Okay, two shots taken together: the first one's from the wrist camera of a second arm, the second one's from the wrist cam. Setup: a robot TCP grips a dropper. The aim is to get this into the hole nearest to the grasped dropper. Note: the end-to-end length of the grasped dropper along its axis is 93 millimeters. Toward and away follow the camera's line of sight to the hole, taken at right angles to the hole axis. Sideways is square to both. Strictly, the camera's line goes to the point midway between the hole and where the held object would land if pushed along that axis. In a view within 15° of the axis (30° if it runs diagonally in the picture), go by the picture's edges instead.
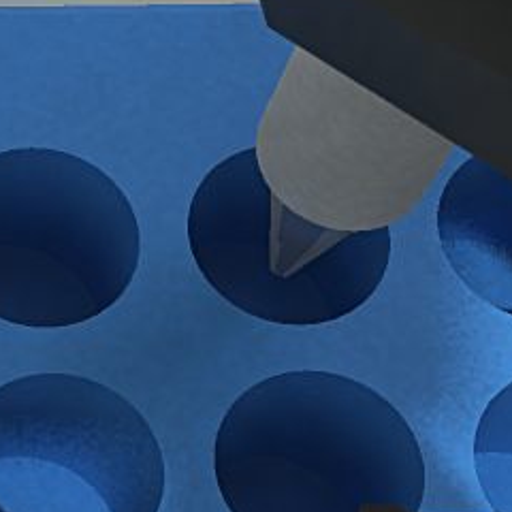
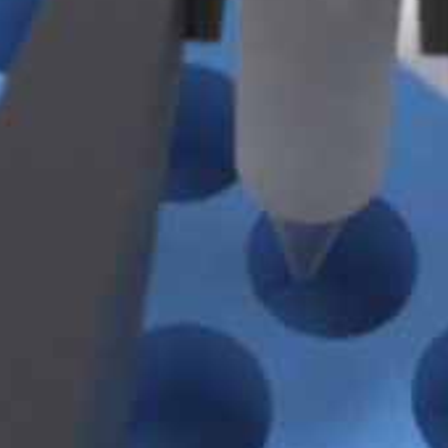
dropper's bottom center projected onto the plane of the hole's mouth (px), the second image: (304, 273)
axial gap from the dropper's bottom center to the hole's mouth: 0.2 mm
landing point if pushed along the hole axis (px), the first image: (281, 266)

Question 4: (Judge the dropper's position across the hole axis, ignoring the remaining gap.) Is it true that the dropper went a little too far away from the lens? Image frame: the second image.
No

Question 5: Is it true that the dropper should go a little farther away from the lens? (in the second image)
Yes
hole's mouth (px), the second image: (332, 258)
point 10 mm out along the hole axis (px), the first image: (322, 170)
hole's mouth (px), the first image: (288, 233)
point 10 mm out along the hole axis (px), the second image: (337, 194)
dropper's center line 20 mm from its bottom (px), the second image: (311, 139)
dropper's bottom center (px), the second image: (304, 272)
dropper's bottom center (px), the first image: (282, 265)
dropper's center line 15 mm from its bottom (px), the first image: (334, 170)

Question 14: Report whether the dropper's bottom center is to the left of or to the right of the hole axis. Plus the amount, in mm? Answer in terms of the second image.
2.3 mm left

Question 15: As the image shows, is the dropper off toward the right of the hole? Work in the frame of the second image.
No

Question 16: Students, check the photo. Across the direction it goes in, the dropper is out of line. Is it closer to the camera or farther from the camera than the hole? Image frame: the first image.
Closer

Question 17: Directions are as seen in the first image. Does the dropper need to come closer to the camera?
No.
